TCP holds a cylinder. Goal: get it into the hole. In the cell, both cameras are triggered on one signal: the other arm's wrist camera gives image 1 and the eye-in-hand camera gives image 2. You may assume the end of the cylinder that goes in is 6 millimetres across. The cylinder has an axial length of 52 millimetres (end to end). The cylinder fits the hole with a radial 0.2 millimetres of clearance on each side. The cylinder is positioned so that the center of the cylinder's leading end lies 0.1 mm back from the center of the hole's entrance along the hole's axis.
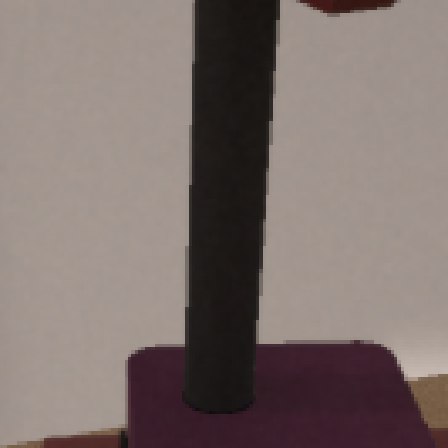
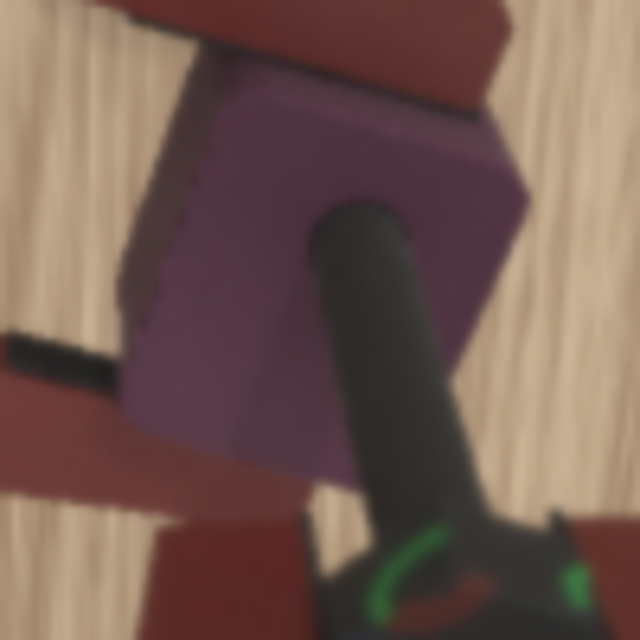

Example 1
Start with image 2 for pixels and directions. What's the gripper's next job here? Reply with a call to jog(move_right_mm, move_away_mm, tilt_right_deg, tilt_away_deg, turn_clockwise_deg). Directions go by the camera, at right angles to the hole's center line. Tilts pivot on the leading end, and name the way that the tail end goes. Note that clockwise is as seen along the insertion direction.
jog(0.0, 0.0, 0, 0, 0)
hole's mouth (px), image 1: (218, 395)
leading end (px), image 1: (218, 393)
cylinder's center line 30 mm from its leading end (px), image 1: (235, 39)
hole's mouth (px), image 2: (358, 247)
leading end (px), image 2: (358, 248)
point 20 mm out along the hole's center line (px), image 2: (393, 383)
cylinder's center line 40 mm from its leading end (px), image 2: (440, 567)
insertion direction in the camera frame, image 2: [0.06, -0.50, 0.87]
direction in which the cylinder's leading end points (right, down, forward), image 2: [0.06, -0.50, 0.87]
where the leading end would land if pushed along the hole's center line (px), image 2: (358, 247)
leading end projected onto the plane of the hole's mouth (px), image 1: (218, 395)
